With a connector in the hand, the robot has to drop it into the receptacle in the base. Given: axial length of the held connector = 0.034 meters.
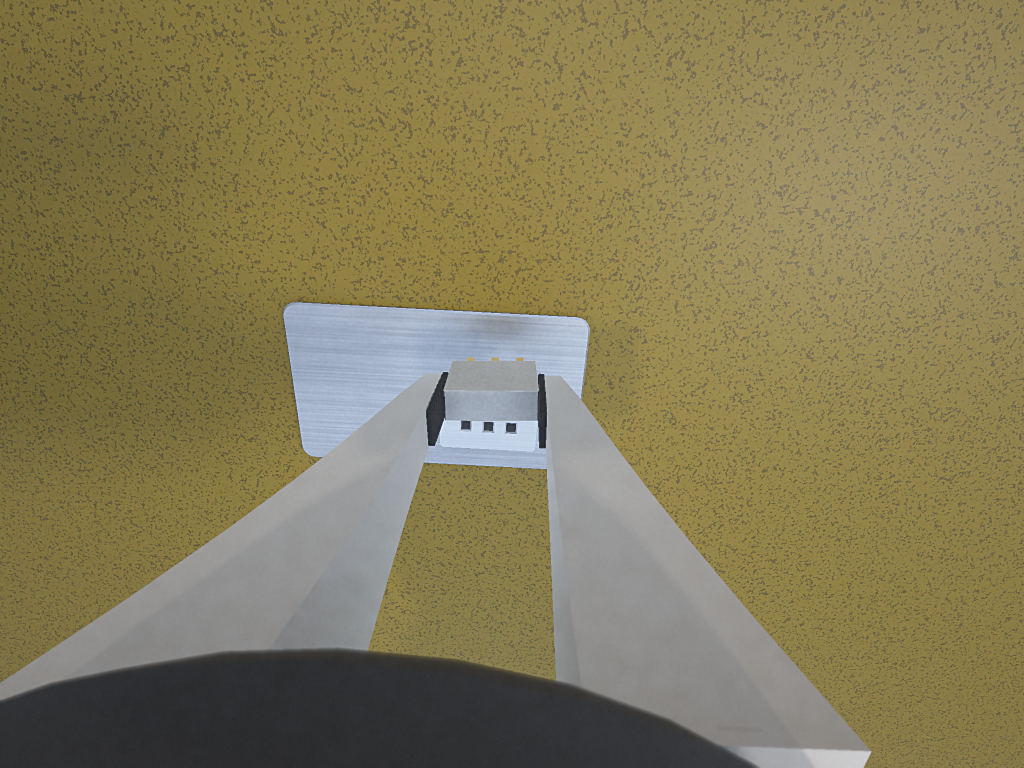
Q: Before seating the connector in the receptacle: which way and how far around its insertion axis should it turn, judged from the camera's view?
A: clockwise 2°
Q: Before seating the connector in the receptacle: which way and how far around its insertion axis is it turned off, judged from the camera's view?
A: counterclockwise 2°
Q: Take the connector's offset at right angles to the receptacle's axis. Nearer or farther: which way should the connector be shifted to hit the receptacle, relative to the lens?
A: Farther
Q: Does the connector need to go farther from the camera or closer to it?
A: Farther from the camera, by 25.1 mm.
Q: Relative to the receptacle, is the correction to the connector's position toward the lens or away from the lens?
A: Away from the lens
